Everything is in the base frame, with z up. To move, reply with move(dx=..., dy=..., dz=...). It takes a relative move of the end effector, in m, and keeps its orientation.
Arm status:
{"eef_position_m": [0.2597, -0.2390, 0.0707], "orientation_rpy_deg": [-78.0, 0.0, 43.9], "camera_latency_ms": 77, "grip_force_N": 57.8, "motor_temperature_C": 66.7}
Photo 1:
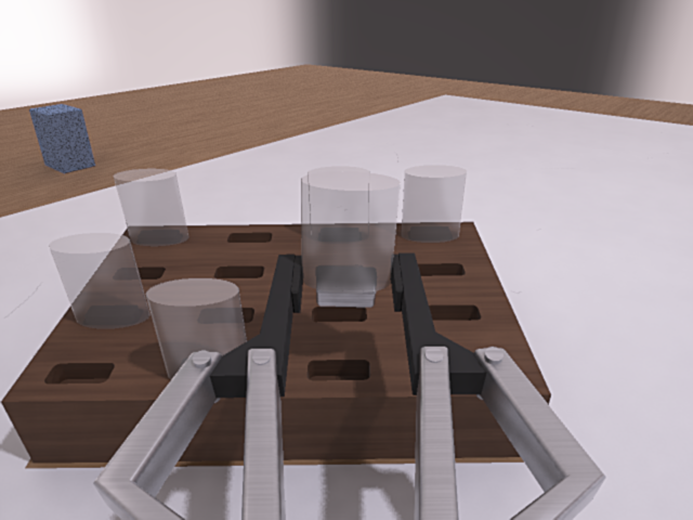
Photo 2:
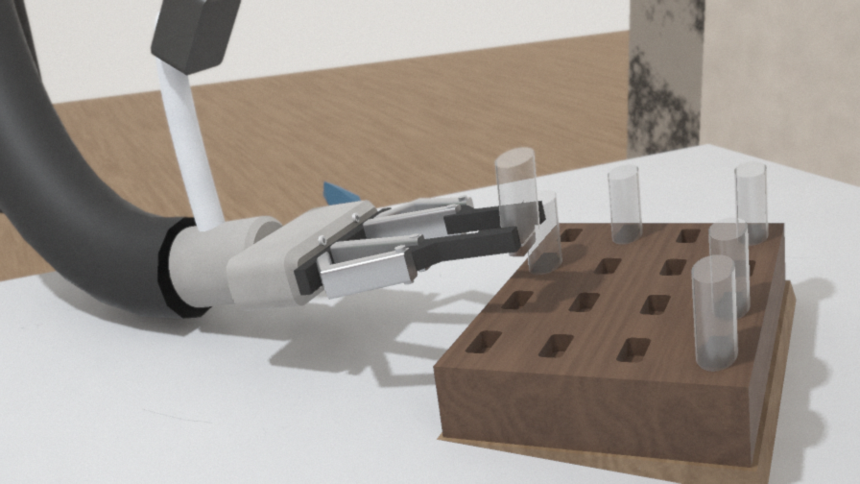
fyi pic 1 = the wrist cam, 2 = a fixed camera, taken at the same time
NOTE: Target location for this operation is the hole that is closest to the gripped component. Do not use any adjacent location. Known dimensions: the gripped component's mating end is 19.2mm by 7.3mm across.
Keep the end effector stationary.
move(dx=0.0000, dy=0.0000, dz=0.0000)
